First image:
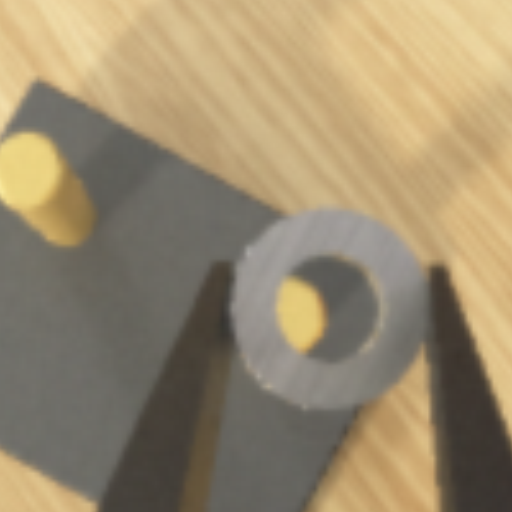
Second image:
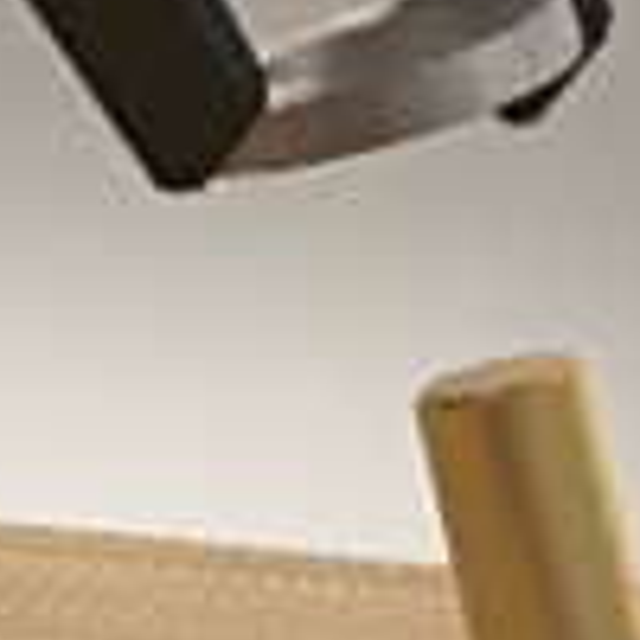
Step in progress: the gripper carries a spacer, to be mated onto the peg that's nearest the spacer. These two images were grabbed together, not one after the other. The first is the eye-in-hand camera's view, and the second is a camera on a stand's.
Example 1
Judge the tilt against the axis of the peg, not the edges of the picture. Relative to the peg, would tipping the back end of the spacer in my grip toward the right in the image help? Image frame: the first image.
No

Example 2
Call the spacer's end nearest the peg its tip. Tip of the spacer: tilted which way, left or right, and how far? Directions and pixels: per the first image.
4° to the left

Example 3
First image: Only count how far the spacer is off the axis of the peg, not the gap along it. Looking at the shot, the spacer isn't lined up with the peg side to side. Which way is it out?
Right
